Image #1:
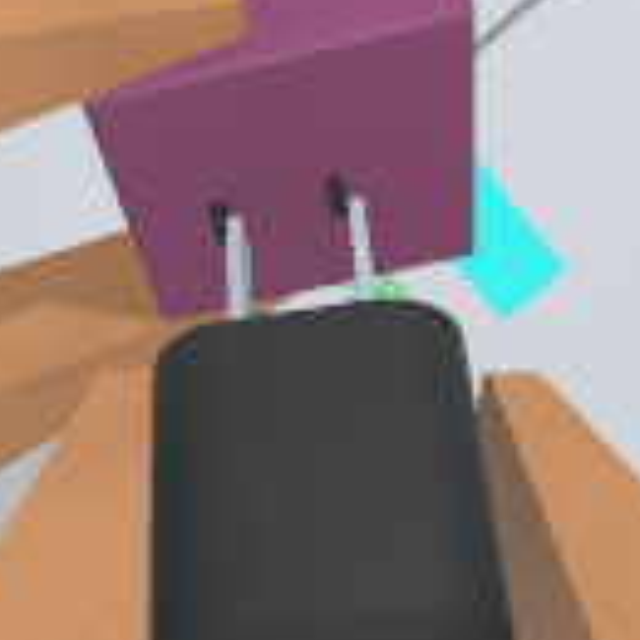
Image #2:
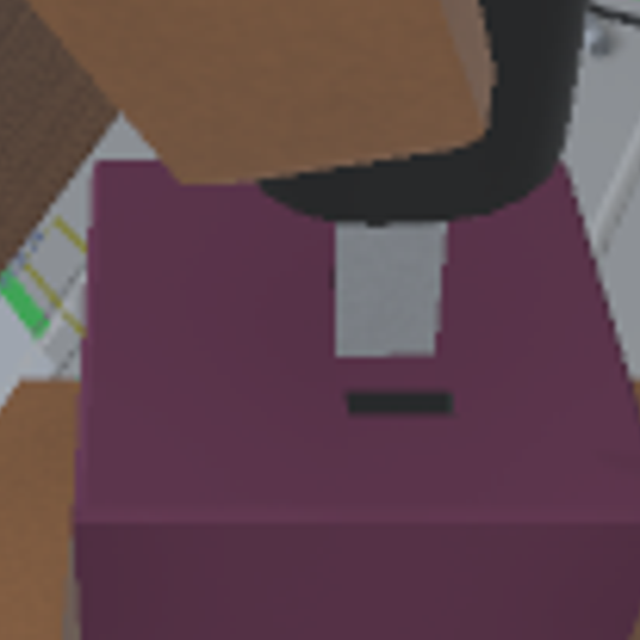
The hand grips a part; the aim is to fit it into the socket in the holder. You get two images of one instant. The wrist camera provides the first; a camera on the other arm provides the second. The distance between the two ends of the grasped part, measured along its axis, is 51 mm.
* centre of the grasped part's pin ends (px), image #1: (297,225)
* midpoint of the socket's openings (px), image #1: (279,210)
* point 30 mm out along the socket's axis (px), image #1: (326,447)
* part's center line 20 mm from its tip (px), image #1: (309,377)
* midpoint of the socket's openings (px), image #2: (390,337)
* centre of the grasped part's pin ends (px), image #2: (375,281)
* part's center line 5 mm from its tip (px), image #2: (377,226)
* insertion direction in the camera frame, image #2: [0.00, 0.67, 0.74]
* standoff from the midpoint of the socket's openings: 4 mm
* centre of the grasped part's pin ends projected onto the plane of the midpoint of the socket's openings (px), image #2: (369,322)
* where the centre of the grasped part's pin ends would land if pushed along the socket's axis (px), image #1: (292,199)

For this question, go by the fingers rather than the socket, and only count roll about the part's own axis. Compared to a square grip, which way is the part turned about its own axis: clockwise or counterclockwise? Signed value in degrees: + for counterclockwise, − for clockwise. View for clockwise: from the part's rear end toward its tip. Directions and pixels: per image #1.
12

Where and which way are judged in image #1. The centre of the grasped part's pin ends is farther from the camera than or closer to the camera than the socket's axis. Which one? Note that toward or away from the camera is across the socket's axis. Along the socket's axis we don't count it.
closer

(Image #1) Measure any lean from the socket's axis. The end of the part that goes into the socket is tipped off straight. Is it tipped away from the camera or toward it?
away

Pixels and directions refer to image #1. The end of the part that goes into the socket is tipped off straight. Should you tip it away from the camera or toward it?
toward

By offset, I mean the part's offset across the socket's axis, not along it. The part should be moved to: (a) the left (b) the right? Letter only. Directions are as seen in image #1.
a

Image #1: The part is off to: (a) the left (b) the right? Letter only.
b

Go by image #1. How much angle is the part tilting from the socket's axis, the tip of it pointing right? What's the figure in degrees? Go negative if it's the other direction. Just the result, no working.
5
